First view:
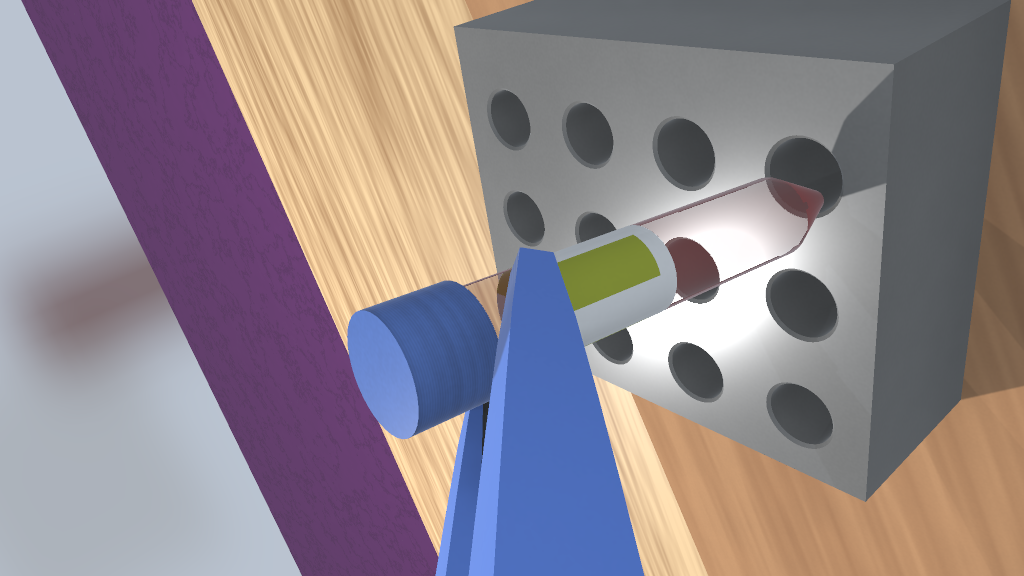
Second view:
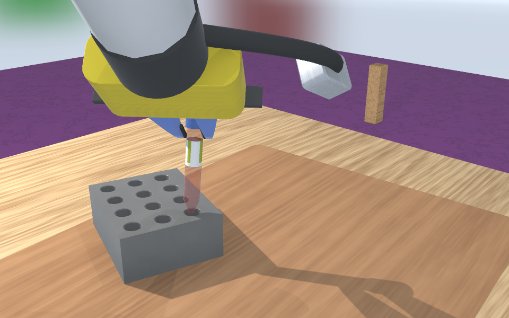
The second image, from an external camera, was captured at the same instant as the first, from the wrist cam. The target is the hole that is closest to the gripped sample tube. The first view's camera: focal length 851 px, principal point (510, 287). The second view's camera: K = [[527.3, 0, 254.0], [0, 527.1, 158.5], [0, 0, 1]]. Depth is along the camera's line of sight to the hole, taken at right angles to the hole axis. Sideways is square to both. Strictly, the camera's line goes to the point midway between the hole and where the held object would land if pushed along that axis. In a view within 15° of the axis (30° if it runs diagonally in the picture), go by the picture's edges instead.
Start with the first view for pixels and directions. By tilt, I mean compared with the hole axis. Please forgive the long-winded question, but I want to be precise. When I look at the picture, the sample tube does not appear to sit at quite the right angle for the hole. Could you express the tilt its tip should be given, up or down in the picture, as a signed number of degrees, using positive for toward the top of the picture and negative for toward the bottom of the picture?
+7°

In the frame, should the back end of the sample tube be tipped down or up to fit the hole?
down

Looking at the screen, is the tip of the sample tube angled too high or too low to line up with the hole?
Too low

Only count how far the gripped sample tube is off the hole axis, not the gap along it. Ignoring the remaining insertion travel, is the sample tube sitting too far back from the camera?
No.

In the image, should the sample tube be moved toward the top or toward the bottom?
Top

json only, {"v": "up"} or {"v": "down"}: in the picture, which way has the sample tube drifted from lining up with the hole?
{"v": "down"}
